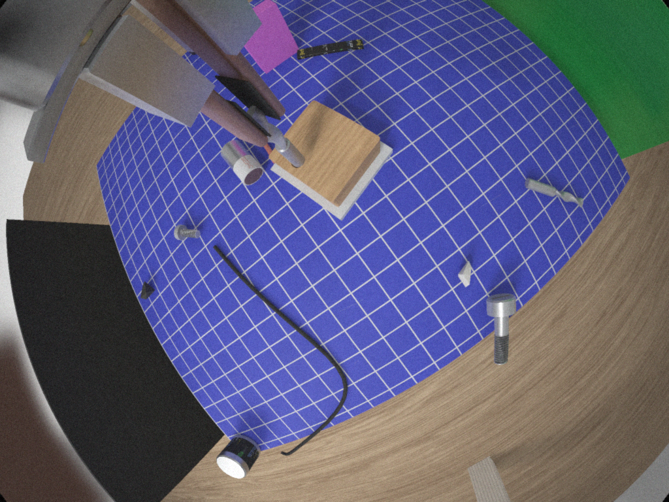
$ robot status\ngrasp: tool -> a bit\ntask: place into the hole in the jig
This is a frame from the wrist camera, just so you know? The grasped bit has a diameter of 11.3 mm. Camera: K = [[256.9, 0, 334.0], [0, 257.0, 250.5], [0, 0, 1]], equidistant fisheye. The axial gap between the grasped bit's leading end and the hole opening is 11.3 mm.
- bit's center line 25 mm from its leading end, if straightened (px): (288, 150)
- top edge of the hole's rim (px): (297, 155)
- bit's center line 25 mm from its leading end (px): (288, 150)
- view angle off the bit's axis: 26°
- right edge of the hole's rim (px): (303, 160)
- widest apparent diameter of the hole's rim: 13 px
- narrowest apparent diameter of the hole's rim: 12 px

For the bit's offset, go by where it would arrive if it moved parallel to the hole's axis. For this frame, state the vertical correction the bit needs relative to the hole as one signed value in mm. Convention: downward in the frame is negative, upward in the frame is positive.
+3.8 mm

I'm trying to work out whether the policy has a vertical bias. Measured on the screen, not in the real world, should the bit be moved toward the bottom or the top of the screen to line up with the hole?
Top
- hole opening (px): (297, 161)
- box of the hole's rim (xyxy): [290, 155, 303, 167]
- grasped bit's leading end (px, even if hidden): (299, 161)
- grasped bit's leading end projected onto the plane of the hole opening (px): (303, 165)
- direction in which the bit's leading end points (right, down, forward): [0.18, -0.02, 0.98]

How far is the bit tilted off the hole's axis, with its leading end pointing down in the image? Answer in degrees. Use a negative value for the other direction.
0
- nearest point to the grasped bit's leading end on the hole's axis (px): (293, 157)
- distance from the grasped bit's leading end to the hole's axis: 6.6 mm
